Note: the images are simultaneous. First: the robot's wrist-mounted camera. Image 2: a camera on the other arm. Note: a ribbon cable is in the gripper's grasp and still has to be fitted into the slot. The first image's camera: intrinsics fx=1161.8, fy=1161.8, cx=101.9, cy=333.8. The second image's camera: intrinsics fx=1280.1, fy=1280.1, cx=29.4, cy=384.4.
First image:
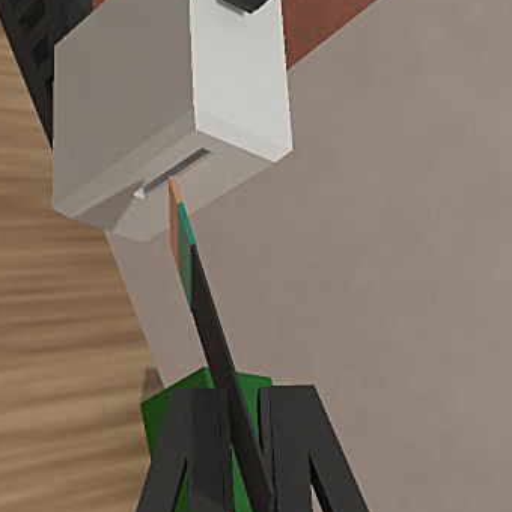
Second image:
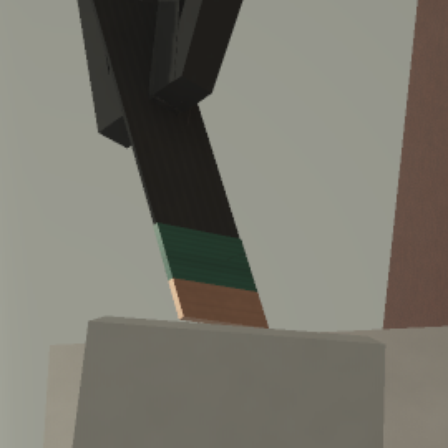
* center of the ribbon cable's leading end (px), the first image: (172, 211)
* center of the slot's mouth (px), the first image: (172, 174)
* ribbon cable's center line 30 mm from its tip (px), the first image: (243, 439)
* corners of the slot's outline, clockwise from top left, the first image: (135, 194), (202, 149), (211, 153), (144, 197)
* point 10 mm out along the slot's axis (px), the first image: (174, 258)
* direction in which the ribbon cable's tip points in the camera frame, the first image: [-0.18, -0.77, 0.61]
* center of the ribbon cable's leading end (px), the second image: (225, 324)
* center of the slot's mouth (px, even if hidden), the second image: (198, 341)
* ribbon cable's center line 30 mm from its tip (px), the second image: (148, 66)
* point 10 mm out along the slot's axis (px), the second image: (206, 245)
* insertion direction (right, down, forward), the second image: [-0.13, 0.91, -0.40]
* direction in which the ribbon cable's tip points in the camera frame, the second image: [0.20, 0.89, -0.41]
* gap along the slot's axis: 0.003 m
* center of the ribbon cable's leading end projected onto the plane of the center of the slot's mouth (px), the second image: (223, 352)
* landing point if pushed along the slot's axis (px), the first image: (171, 188)

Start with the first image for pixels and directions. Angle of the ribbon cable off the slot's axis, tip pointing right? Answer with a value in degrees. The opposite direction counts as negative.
-11.3

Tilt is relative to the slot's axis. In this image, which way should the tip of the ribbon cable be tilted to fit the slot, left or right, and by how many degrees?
Right, 11.3 degrees

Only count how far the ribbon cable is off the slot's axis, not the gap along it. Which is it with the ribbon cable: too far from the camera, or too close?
Too far from the camera, 3 mm.

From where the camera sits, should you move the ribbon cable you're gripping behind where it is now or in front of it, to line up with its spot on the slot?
In front

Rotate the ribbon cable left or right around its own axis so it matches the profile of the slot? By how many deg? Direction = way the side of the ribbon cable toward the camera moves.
right, 38.2°

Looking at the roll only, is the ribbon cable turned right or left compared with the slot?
left

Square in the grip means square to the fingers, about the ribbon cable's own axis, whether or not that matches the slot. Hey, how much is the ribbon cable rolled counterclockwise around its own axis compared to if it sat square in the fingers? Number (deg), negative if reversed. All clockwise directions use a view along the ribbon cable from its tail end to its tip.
-0.2

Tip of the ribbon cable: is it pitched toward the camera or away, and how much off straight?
Away, 15.2°

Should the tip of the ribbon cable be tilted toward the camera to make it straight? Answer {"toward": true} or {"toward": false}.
{"toward": true}

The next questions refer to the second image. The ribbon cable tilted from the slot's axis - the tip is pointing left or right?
right

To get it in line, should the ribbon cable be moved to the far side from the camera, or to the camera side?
To the camera side, 2 mm.
